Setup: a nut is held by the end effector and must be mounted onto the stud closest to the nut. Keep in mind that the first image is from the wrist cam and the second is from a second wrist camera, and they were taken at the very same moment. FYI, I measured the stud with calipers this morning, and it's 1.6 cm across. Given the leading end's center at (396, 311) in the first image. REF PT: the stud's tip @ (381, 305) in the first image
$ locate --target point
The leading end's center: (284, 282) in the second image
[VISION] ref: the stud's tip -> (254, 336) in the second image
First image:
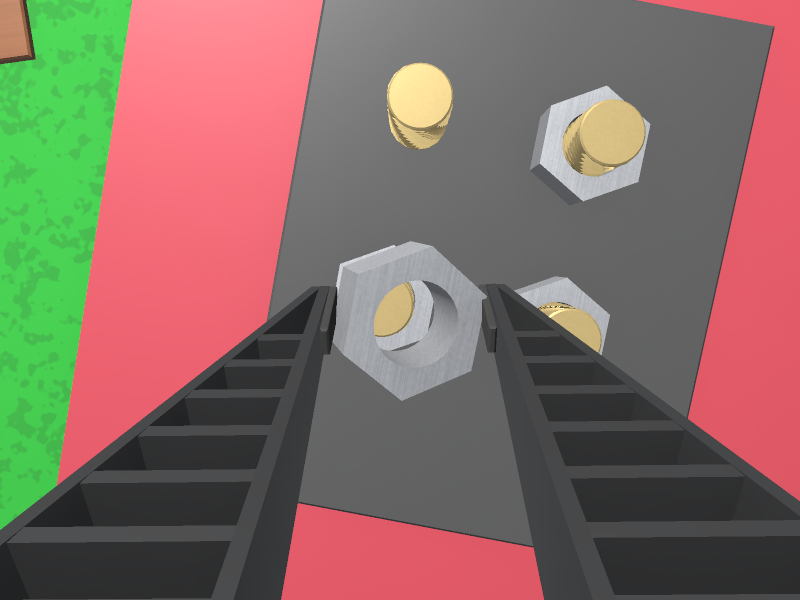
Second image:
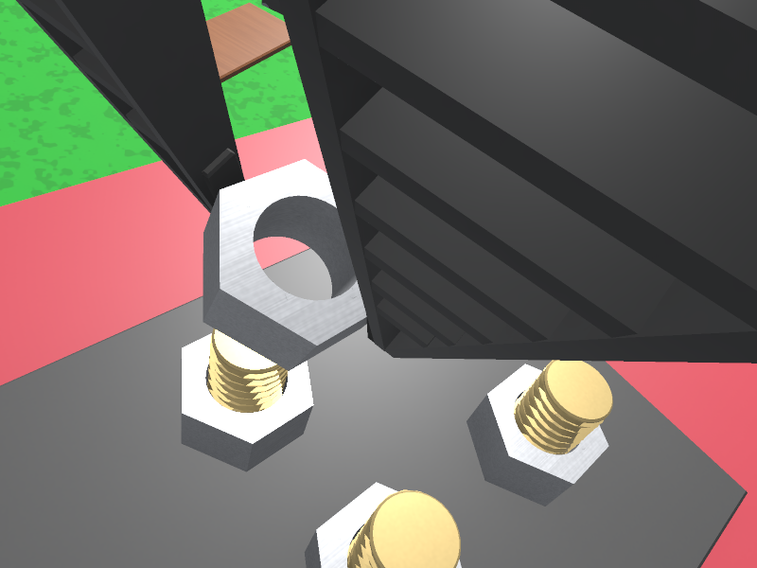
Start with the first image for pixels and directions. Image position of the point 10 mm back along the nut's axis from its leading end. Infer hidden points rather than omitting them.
(411, 320)

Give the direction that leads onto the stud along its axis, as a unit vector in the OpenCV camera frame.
[0.01, -0.06, 1.00]

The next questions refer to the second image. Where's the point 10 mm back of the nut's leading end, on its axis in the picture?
(302, 256)

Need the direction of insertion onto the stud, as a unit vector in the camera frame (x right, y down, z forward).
[-0.25, 0.63, 0.73]

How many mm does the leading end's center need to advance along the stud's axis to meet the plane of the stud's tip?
19.6 mm

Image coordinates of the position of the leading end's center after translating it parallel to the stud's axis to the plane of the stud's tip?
(269, 349)

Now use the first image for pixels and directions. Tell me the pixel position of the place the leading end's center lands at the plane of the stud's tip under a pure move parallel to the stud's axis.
(397, 304)

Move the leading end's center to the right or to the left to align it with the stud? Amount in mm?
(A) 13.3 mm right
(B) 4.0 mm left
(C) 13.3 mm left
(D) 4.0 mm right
B

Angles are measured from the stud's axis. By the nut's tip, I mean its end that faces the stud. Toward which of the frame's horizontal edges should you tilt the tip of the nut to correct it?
Toward the bottom edge

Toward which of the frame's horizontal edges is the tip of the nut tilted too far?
Toward the top edge

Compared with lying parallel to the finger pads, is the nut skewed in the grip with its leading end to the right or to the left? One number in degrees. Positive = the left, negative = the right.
+17

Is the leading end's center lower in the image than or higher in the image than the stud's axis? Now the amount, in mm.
0.0 mm

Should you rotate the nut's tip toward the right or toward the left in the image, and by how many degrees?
Toward the right, 17°

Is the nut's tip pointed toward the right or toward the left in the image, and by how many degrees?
Toward the left, 17°

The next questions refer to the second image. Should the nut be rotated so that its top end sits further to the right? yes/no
no
